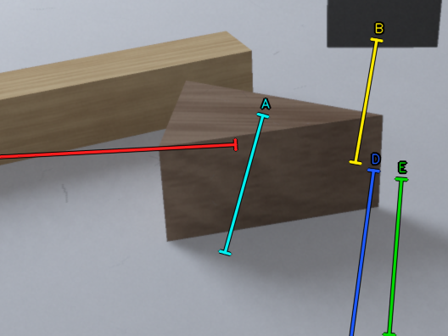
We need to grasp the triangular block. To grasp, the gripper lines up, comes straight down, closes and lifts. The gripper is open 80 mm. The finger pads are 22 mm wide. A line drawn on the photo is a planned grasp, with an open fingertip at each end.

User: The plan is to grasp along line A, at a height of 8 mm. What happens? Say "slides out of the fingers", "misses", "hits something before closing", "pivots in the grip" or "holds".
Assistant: holds
